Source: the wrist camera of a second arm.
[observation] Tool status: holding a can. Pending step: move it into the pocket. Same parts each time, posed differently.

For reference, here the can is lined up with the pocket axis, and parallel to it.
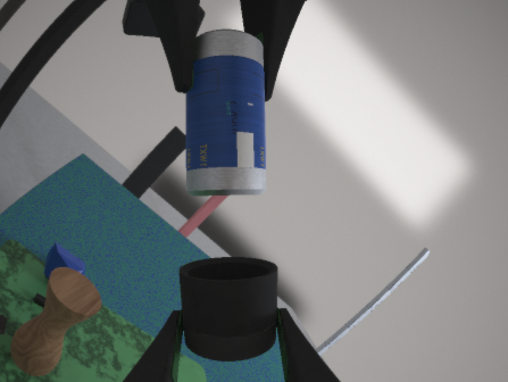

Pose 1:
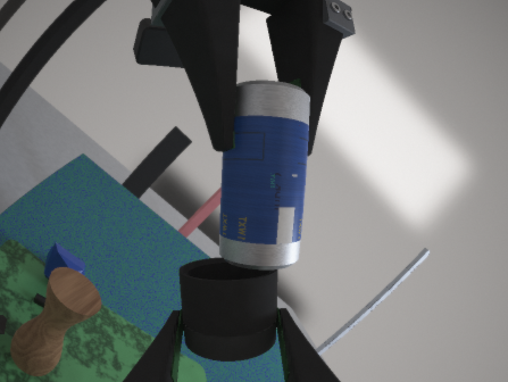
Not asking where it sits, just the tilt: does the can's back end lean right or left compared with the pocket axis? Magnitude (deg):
4° right
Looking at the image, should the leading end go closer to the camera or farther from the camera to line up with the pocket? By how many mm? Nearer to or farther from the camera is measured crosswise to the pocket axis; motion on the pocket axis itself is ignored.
4.0 mm farther

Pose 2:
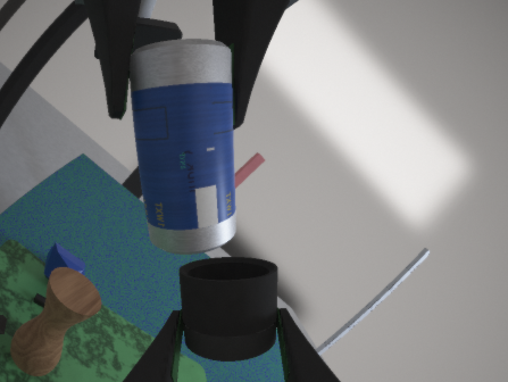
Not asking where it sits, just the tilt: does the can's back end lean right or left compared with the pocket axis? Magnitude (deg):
2° left
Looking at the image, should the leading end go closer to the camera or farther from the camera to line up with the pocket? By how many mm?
10.7 mm farther

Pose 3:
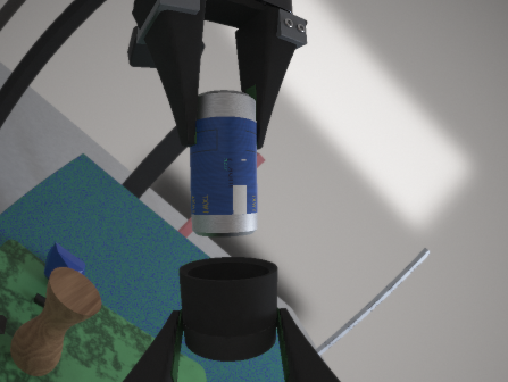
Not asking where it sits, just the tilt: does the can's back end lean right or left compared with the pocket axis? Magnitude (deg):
0°
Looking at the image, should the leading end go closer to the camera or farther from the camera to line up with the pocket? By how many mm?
23.0 mm closer

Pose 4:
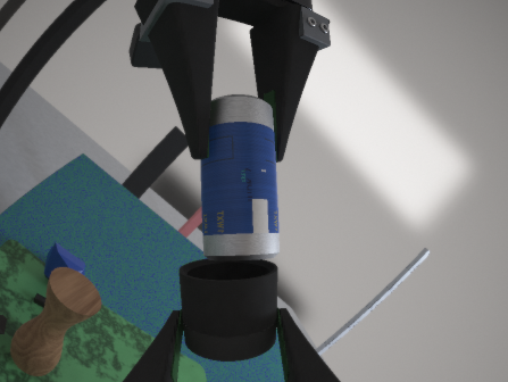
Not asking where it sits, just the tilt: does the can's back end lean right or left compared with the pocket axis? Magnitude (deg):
1° left
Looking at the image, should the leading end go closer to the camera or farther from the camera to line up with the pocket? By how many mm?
1.3 mm closer

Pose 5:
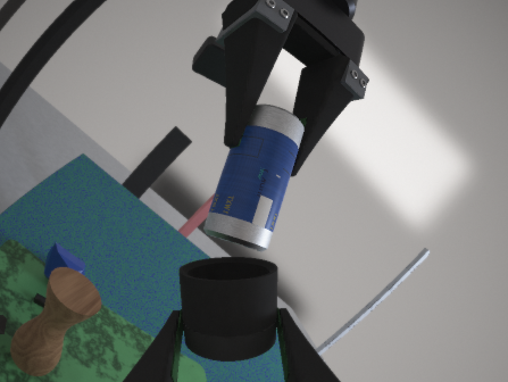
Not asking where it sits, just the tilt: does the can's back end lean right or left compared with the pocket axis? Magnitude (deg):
19° right
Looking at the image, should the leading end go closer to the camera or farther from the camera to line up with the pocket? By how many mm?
17.8 mm closer

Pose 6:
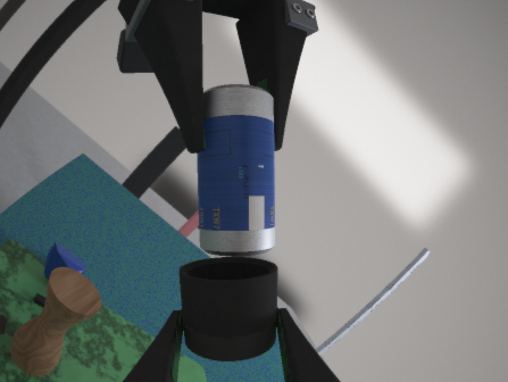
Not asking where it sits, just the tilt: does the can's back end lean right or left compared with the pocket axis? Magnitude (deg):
0°
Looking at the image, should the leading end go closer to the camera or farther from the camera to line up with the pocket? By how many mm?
4.0 mm closer

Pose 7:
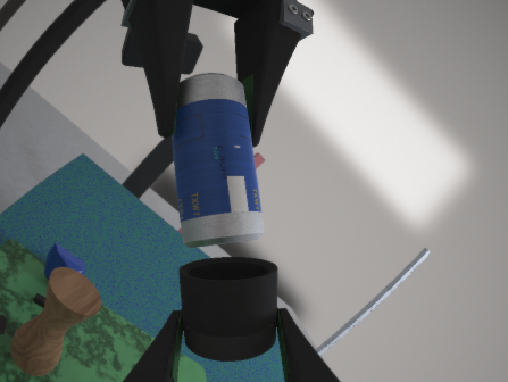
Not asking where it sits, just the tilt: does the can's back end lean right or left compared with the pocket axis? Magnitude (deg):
6° left
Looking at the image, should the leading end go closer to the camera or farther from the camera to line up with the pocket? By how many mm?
5.9 mm farther
